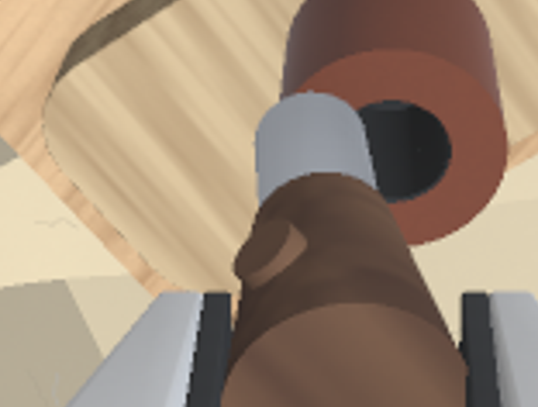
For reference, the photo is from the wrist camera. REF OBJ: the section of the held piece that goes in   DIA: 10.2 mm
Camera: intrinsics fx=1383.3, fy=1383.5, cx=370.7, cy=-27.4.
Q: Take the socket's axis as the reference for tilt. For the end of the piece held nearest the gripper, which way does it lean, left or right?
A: right

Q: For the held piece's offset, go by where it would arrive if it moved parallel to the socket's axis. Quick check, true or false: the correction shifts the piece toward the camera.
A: False

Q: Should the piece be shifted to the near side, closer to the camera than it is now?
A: No

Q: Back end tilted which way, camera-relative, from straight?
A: Toward the camera.

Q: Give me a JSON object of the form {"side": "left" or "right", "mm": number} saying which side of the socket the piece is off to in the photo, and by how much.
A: {"side": "left", "mm": 7.7}

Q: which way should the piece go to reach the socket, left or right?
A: right
